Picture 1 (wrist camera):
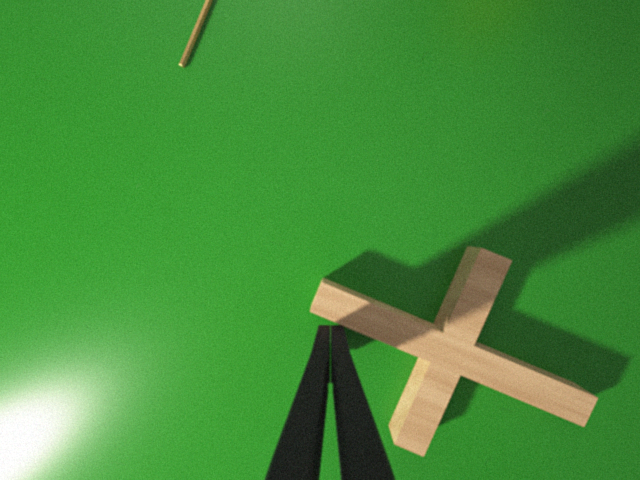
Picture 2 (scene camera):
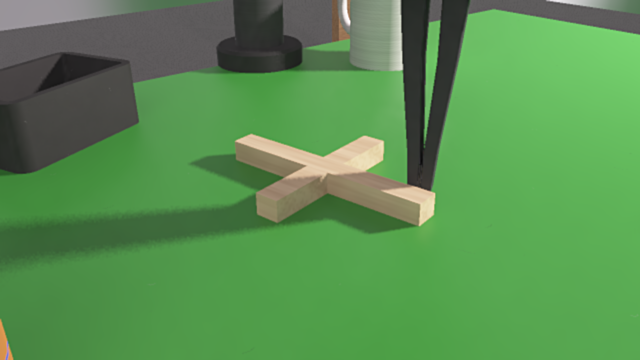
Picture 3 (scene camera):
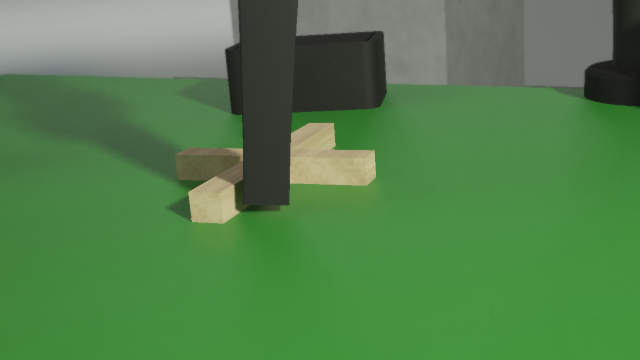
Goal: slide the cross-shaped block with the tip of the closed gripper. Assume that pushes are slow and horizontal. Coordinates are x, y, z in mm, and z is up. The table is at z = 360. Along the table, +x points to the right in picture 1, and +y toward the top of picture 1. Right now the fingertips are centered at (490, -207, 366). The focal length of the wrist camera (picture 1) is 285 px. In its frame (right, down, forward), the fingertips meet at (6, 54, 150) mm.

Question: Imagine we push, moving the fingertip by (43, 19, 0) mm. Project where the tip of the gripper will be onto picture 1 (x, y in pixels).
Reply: (413, 308)

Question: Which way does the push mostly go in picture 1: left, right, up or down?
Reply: right

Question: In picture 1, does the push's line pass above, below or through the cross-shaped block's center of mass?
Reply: Above it

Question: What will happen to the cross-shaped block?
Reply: It slides, and turns clockwise by about 25° (seen from above).
